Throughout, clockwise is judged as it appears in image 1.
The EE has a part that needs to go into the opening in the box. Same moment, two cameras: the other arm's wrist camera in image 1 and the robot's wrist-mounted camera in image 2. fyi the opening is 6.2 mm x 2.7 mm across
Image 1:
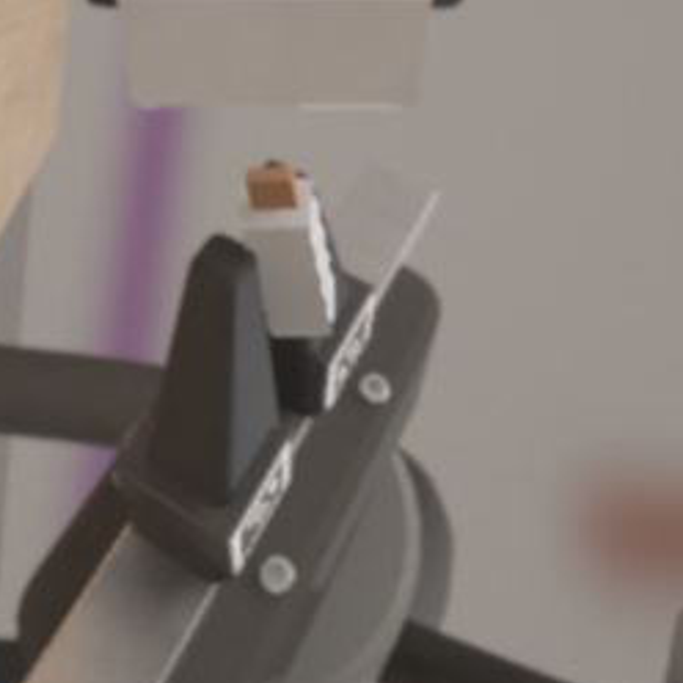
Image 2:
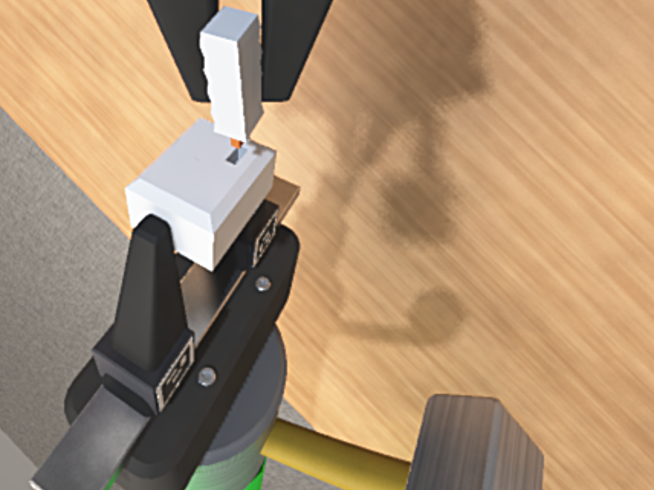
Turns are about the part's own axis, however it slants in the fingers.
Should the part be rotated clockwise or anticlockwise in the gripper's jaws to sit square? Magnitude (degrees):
clockwise, 27 degrees
